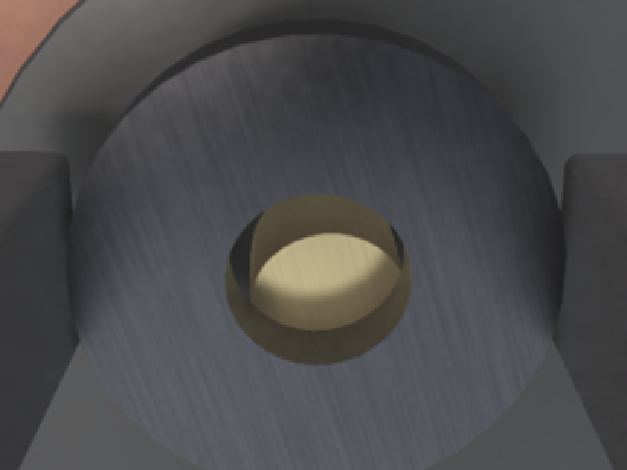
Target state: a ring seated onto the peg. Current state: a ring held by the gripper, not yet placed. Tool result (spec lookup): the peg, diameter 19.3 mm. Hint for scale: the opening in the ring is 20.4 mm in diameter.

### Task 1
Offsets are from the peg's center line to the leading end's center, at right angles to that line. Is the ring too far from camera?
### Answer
No
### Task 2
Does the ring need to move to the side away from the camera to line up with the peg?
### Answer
Yes
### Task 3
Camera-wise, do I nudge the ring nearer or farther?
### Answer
farther
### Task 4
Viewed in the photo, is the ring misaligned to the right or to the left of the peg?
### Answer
Left
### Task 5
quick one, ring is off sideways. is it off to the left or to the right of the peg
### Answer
to the left
